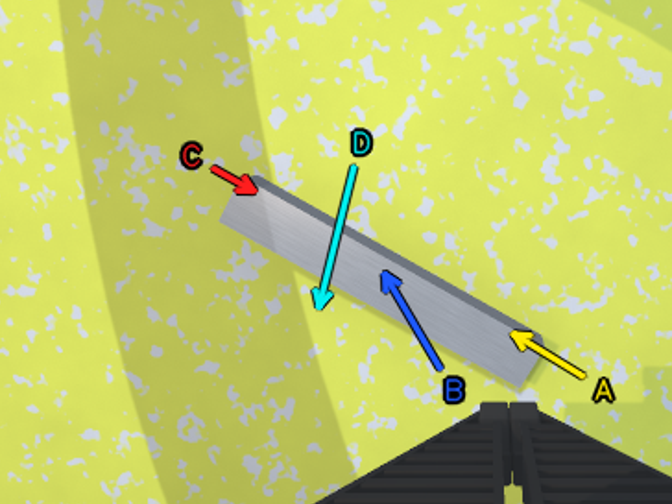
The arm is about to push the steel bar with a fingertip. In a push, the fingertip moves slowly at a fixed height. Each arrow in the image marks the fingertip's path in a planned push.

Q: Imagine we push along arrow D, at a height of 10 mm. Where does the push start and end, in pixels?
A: From (353, 167) to (319, 306)

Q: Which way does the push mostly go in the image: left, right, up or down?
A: down

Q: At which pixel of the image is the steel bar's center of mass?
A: (388, 281)

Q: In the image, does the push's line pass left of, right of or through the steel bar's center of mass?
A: Left of it

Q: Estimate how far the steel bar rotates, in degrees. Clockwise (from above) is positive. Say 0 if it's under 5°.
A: -32
